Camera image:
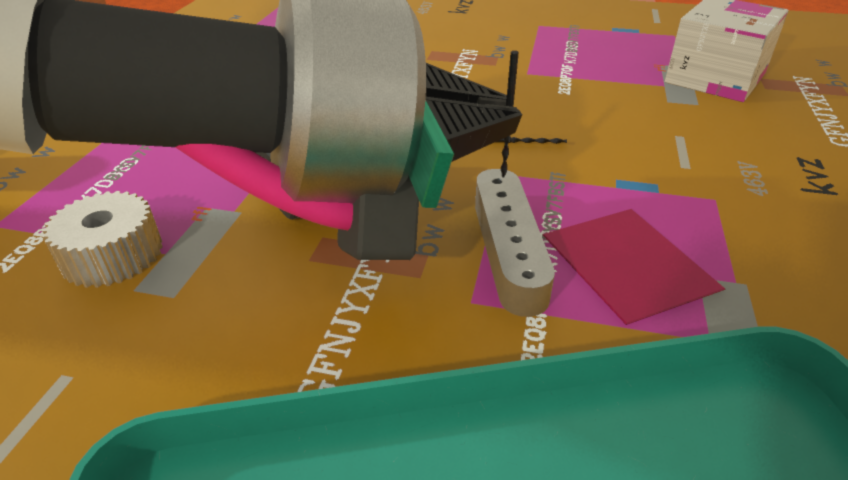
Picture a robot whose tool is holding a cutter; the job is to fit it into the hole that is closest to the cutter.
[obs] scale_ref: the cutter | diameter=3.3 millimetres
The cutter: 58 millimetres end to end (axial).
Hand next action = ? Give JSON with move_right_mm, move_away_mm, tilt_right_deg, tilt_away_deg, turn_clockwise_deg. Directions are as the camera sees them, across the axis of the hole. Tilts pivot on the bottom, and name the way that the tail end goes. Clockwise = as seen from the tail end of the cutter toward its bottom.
{"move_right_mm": -0.1, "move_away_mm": -0.1, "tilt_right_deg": 0, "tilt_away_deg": 0, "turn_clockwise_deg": 0}
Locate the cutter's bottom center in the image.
[503, 175]
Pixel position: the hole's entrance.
[501, 194]
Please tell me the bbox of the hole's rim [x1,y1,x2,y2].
[496, 191, 506, 197]
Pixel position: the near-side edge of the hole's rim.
[501, 197]
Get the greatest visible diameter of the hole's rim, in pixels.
10 px
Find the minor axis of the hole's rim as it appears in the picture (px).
6 px
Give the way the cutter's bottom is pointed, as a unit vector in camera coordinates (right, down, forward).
[0.00, 0.78, 0.62]
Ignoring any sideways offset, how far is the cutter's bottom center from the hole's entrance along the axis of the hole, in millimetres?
10.1 mm
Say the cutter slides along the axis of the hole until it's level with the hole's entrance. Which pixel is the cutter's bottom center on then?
[501, 194]
